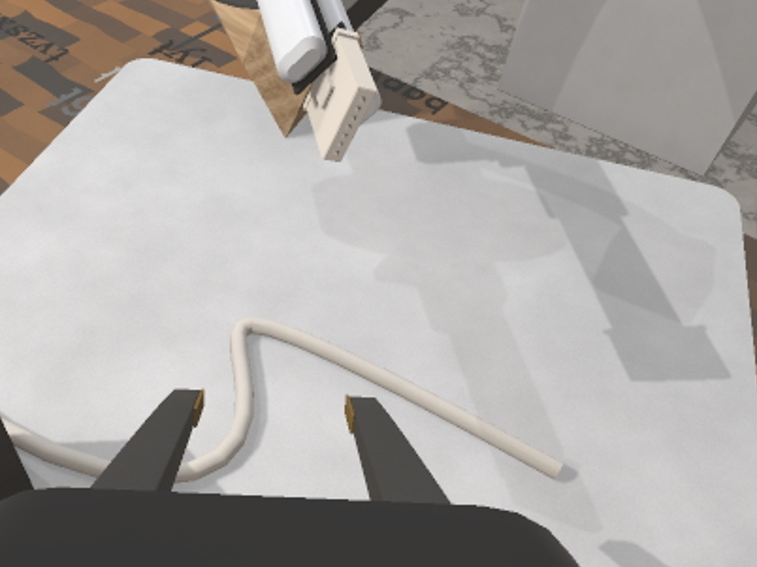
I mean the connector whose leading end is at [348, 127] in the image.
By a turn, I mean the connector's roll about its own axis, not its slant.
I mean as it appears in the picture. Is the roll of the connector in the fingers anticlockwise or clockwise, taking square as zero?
Anticlockwise
